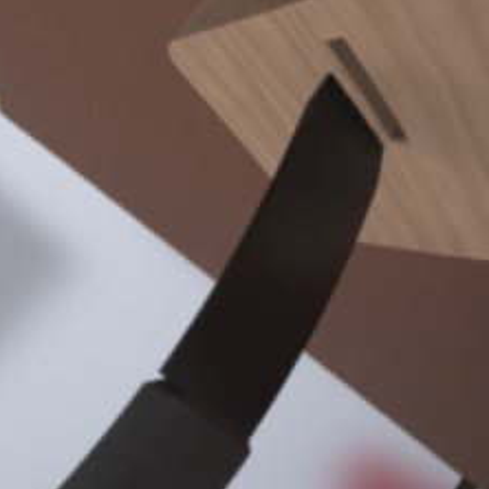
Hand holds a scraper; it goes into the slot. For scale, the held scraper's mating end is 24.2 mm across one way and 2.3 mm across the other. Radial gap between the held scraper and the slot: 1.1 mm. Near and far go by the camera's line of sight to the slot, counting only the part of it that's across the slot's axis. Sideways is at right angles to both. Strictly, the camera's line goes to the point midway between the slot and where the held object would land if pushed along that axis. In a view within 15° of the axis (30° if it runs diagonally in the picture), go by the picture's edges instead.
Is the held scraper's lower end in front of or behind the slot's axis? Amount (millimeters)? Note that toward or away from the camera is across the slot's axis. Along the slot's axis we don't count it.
Behind, 3.5 mm

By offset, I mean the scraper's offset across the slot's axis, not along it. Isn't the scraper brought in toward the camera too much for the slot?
No

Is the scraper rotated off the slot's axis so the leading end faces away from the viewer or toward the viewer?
Away

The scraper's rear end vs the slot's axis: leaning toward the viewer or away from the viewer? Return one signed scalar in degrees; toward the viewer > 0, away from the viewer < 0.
4

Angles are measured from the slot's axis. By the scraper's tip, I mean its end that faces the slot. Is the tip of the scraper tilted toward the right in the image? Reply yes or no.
no
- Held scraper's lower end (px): [357, 111]
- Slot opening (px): [368, 94]
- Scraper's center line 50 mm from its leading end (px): [238, 361]
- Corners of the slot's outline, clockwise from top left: [324, 44], [342, 40], [407, 141], [389, 142]
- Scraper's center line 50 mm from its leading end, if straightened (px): [209, 346]
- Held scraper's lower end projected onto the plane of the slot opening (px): [361, 102]
